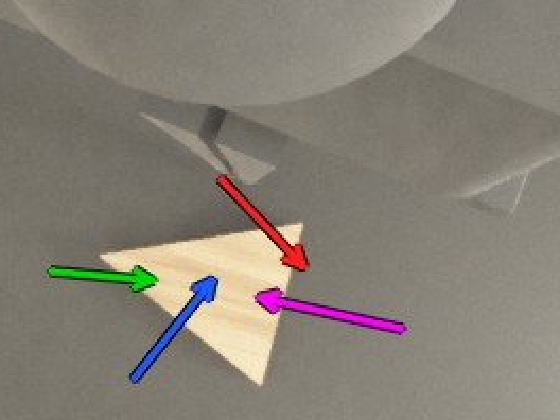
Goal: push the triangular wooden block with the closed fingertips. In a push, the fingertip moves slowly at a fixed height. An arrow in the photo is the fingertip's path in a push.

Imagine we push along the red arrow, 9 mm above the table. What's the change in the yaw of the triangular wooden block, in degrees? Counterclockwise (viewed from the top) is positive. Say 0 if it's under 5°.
-27
